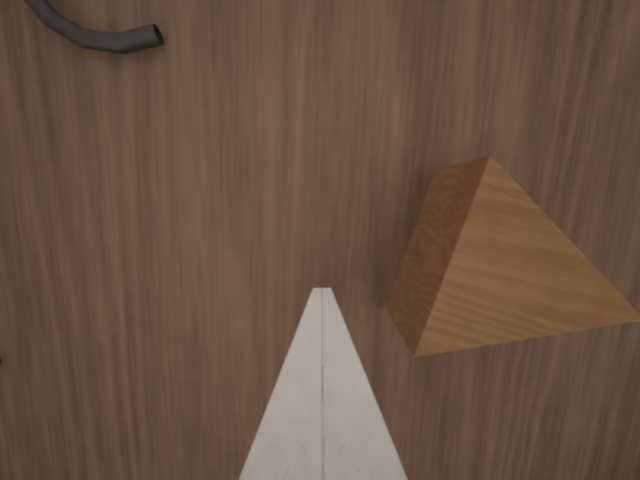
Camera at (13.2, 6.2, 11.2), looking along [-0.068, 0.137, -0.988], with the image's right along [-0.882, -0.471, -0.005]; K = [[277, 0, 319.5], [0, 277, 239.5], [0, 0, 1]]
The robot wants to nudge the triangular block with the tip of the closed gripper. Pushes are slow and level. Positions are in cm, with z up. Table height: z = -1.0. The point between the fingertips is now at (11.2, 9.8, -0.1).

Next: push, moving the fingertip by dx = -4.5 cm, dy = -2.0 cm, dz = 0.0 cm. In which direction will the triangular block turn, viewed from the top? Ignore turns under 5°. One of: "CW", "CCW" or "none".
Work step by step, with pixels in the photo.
The push goes from (322, 296) to (437, 305).
In the photo, it goes mostly right.
The center of mass is at (480, 266). Projected to the push's height, it's at (466, 260).
The push's line passes below the center of mass.
Pushing right, below the center of mass, turns it counterclockwise.
Answer: CCW

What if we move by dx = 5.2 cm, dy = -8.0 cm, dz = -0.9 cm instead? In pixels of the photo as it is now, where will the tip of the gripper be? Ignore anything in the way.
(303, 64)

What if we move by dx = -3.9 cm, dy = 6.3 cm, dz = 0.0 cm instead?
(332, 448)

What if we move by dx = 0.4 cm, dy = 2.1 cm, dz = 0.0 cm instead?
(291, 333)

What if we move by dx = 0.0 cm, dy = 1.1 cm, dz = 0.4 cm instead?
(309, 321)
